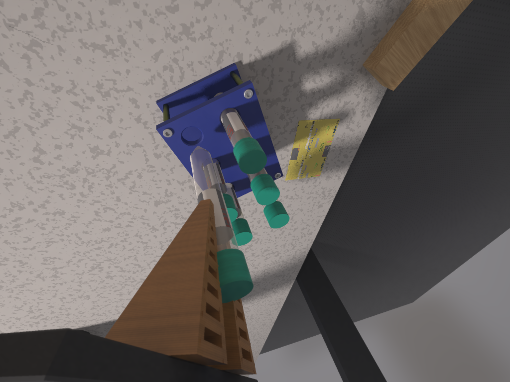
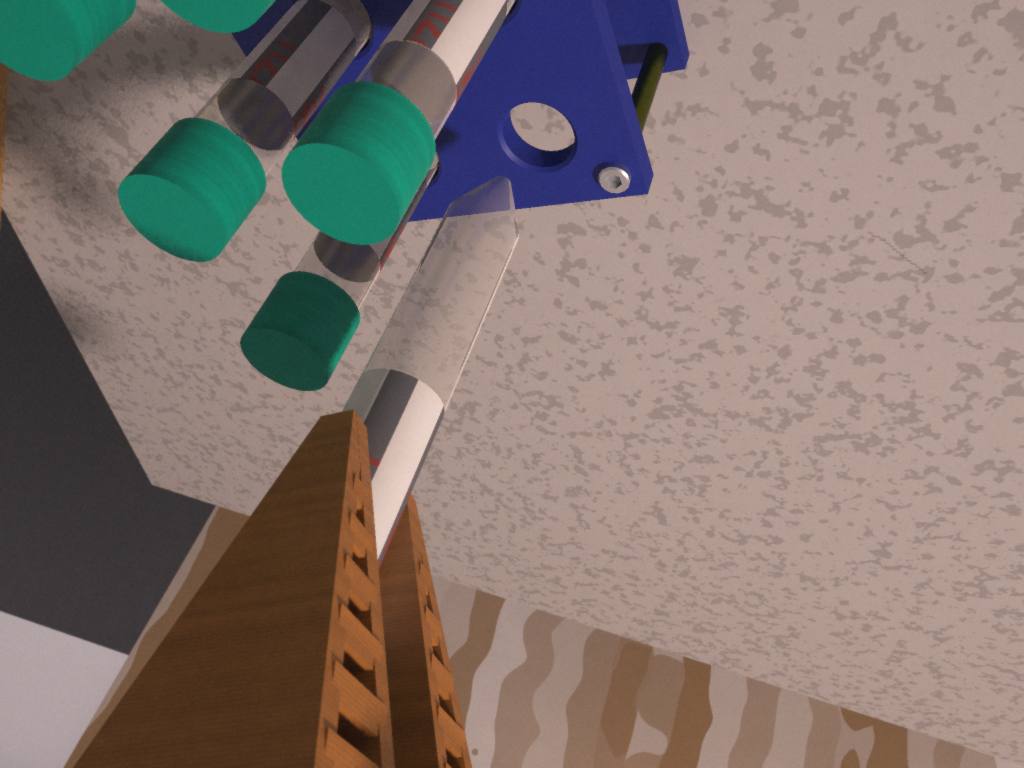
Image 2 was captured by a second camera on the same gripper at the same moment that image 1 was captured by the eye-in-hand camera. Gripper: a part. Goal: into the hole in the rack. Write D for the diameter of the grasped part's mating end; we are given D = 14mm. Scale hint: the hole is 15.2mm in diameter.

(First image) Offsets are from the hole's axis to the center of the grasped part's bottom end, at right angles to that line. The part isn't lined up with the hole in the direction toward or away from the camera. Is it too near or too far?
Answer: Too far
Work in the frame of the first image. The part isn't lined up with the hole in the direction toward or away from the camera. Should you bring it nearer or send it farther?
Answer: Nearer
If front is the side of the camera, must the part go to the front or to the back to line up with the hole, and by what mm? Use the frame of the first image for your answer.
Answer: To the front, 1 mm.
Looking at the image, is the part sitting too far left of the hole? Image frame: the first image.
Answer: No
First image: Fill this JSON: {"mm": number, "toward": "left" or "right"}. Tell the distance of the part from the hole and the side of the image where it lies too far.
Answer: {"mm": 2, "toward": "right"}
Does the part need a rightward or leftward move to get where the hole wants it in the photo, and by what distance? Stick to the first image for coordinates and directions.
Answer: Leftward, 2 mm
